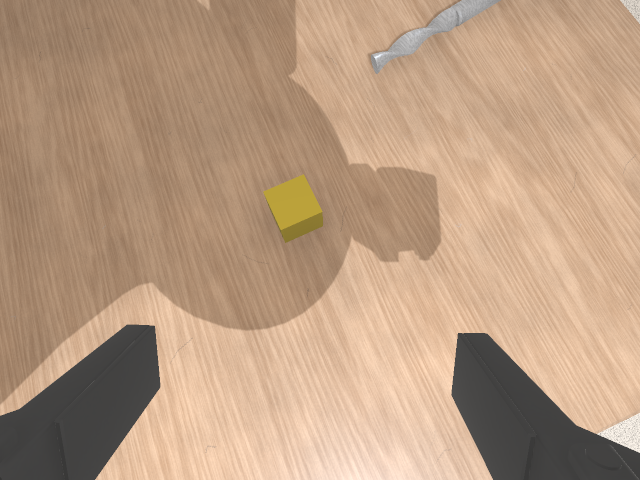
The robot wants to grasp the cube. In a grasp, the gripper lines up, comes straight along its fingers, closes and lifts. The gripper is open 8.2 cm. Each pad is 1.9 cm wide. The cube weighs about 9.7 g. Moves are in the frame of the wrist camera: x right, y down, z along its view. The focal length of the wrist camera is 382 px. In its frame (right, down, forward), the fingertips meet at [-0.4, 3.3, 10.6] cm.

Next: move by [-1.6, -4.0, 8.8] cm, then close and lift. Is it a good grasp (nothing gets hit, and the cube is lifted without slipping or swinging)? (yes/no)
yes

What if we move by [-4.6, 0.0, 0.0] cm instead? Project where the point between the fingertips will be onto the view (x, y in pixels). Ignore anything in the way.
[138, 360]

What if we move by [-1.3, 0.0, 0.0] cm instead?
[256, 360]

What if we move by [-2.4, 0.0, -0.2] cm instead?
[217, 364]
